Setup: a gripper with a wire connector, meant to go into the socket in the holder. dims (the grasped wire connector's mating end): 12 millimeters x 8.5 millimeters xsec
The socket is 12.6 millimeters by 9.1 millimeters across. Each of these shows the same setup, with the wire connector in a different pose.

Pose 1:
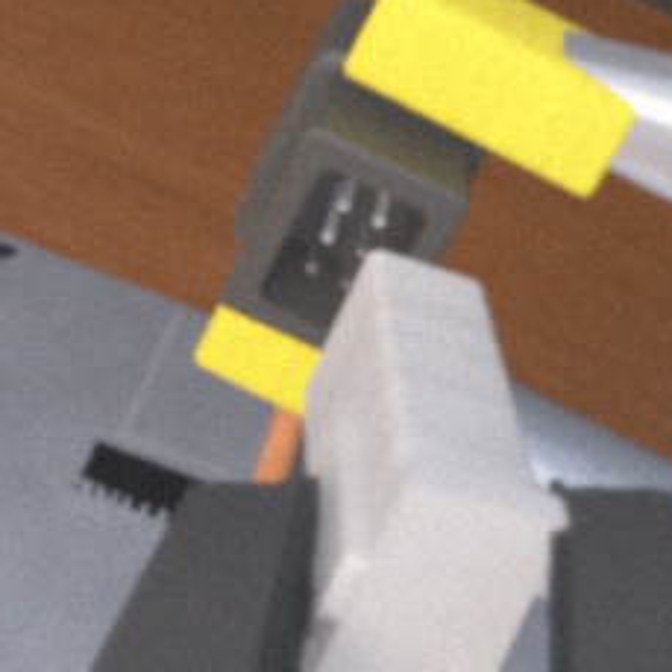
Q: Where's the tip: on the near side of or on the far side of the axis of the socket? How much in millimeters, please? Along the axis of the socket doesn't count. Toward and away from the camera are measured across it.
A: 1.7 mm to the near side

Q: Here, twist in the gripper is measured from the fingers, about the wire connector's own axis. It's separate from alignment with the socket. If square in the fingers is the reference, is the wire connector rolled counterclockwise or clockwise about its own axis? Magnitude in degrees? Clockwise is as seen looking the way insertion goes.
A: 25° clockwise

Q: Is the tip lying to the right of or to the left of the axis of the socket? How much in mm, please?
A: 4.8 mm right

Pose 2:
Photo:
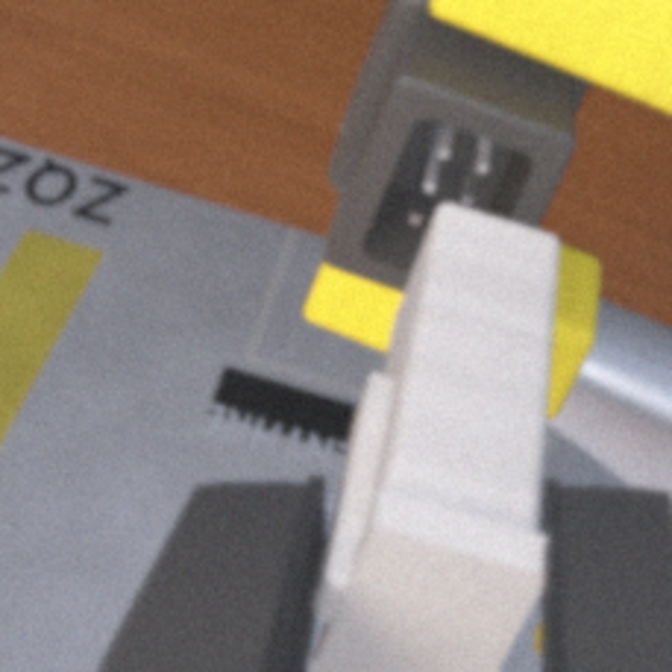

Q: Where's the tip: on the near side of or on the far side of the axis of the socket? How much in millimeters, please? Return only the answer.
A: 0.9 mm to the far side

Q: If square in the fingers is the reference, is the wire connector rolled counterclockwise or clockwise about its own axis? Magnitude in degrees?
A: 18° clockwise

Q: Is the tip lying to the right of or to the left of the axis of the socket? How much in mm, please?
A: 2.7 mm right

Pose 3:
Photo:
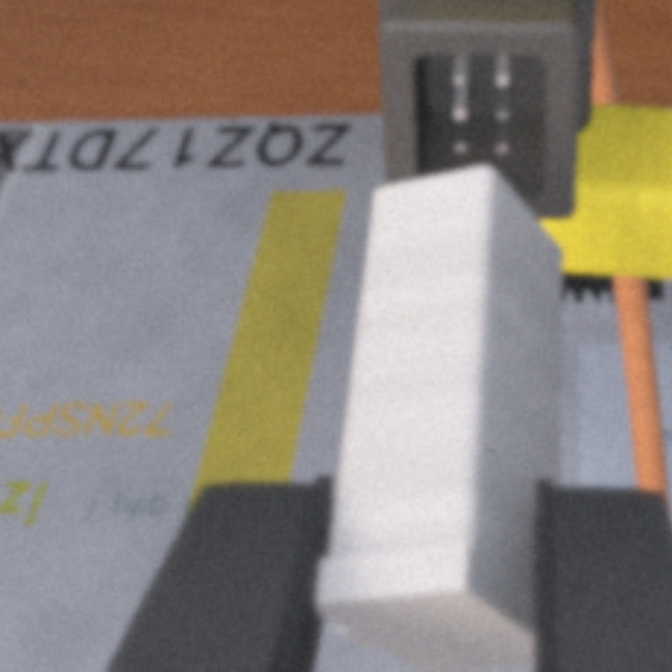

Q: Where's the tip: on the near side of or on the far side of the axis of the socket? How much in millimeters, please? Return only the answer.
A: 1.5 mm to the far side

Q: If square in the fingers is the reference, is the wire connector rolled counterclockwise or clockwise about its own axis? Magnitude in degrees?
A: 24° counterclockwise

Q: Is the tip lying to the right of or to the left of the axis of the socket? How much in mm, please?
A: 0.1 mm left

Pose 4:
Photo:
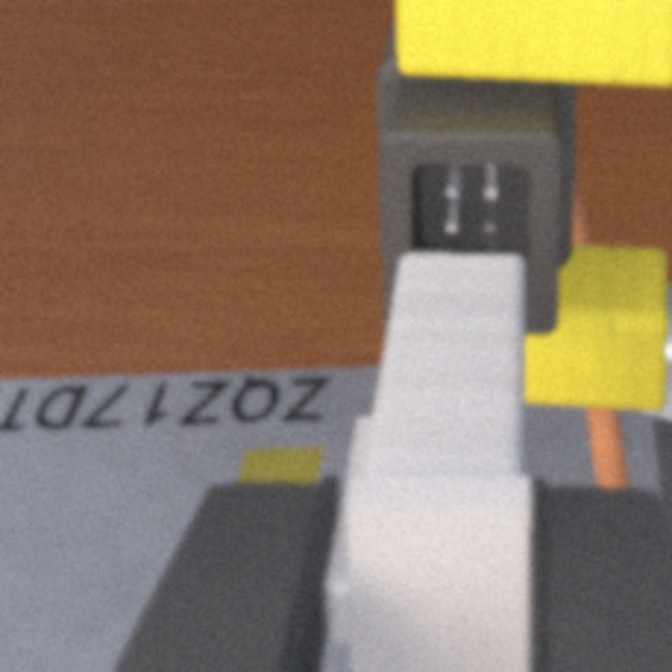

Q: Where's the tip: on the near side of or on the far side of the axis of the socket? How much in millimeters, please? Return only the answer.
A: 0.0 mm

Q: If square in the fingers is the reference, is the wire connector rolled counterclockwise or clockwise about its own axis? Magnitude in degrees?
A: 0°

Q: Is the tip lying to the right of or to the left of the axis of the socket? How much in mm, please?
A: 0.0 mm

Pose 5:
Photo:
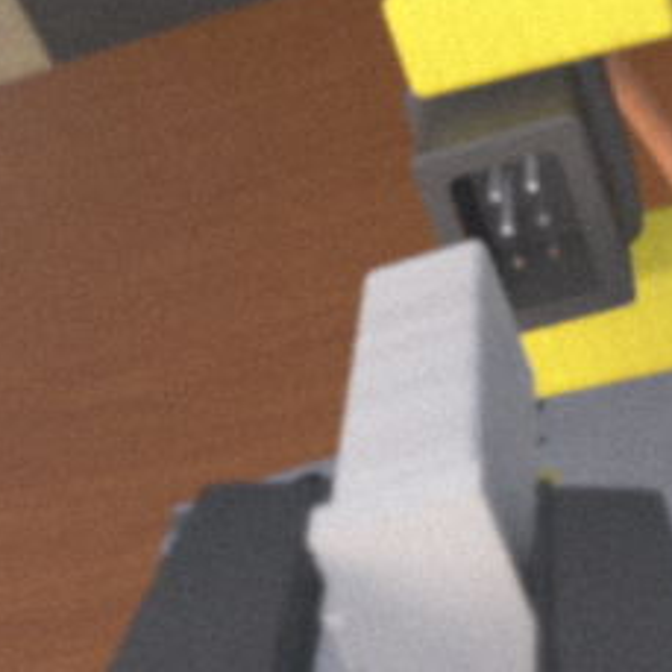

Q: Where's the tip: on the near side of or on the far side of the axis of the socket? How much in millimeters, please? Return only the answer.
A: 0.4 mm to the near side

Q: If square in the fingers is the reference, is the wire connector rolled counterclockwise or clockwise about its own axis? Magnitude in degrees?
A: 19° counterclockwise

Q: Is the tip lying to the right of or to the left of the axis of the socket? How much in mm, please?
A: 5.0 mm left

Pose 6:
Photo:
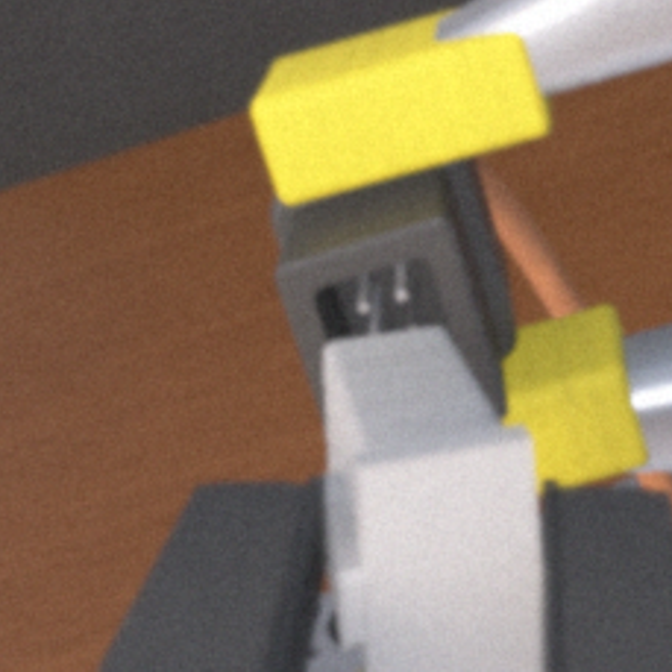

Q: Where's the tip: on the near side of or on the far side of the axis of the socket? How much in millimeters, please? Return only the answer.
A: 0.1 mm to the near side

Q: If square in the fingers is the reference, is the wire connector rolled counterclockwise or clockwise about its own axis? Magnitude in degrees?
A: 5° counterclockwise

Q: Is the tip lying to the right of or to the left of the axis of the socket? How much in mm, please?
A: 0.0 mm

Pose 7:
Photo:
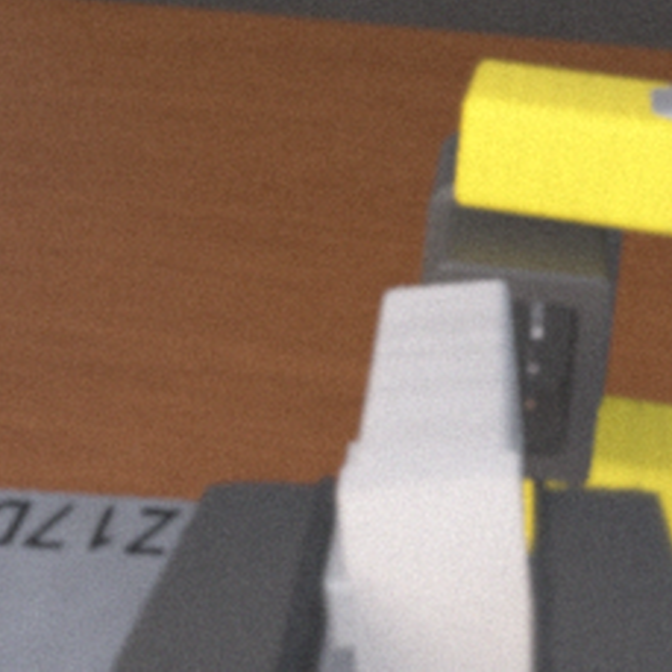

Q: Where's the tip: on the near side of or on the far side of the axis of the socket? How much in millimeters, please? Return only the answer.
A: 6.8 mm to the near side

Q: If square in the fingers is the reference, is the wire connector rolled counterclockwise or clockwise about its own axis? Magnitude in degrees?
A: 5° counterclockwise

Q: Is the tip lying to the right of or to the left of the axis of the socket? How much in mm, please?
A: 4.4 mm left

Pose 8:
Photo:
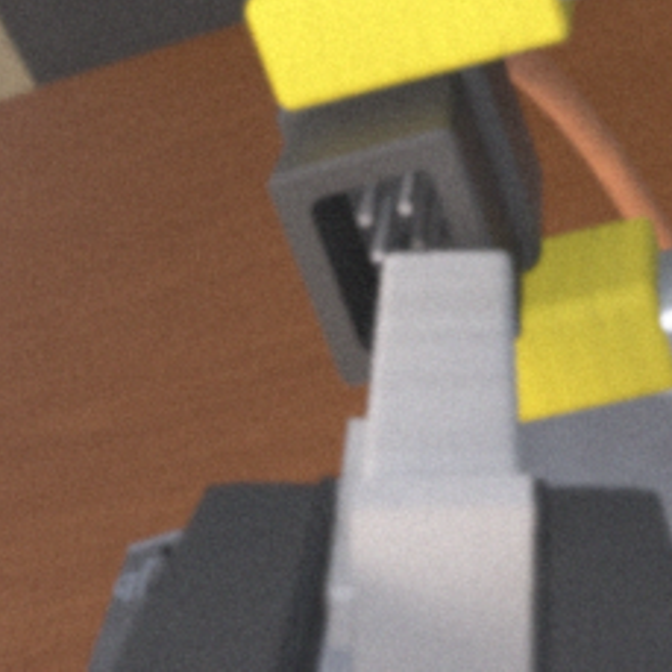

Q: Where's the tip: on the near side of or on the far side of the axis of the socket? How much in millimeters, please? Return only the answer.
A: 2.4 mm to the far side

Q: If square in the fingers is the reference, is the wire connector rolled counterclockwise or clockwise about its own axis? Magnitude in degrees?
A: 0°

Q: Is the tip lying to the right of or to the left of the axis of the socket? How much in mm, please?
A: 4.2 mm right
